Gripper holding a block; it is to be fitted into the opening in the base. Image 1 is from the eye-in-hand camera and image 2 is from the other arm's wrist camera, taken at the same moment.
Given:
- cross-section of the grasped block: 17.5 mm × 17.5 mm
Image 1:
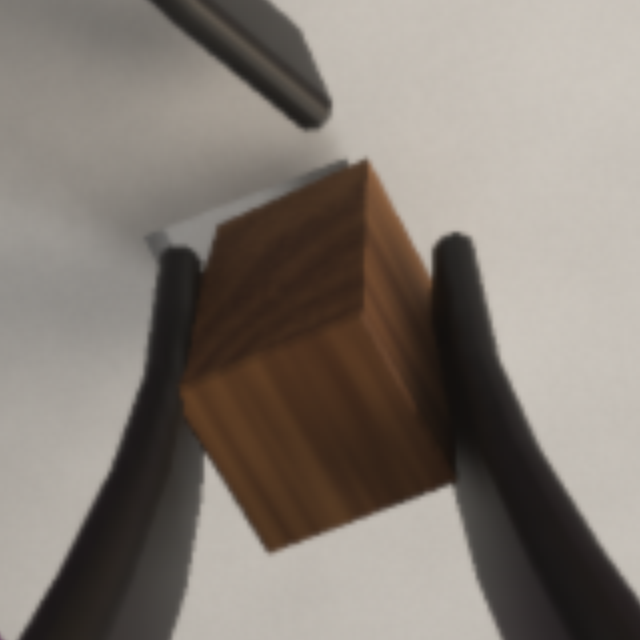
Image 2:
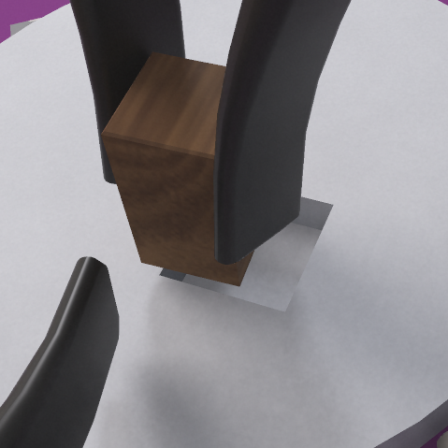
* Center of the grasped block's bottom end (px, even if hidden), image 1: (329, 258)
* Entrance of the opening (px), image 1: (286, 290)
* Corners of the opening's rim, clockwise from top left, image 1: (143, 236), (346, 158), (424, 341), (230, 412)
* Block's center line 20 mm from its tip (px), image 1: (320, 357)
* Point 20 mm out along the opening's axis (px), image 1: (284, 385)
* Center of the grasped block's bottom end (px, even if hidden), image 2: (209, 234)
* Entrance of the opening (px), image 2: (248, 238)
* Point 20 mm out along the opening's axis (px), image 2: (231, 163)
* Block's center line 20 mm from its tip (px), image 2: (195, 159)
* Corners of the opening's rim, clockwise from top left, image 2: (217, 175), (333, 204), (285, 311), (159, 275)
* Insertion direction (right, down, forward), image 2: [0.06, 0.66, 0.75]
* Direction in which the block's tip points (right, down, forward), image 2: [-0.01, 0.64, 0.77]
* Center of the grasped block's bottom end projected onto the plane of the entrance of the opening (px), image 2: (211, 241)
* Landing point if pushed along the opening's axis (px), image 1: (329, 250)

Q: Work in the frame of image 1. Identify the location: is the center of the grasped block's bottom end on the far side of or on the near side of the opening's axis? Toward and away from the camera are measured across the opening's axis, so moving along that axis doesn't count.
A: Near side

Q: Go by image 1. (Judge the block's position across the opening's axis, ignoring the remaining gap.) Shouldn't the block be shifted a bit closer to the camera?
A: No

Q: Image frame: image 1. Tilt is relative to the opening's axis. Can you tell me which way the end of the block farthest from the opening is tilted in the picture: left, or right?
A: Left

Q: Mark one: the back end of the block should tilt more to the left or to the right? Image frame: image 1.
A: right

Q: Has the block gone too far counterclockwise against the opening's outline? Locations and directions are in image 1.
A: Yes

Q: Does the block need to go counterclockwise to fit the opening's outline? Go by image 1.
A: No

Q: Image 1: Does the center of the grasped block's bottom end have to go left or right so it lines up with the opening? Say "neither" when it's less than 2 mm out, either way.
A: Left

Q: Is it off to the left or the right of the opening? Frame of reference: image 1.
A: right

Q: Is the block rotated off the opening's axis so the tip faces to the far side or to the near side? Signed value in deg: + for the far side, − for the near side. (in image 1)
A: -2

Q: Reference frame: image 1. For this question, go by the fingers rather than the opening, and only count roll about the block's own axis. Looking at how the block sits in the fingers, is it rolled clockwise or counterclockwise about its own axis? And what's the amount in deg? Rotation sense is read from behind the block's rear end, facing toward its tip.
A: 25 deg counterclockwise

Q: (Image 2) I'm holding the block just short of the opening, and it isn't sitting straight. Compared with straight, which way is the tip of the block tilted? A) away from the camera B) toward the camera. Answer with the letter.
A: A

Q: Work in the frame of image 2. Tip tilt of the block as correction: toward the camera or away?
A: As correction, the tip should be tilted 2° toward the camera.
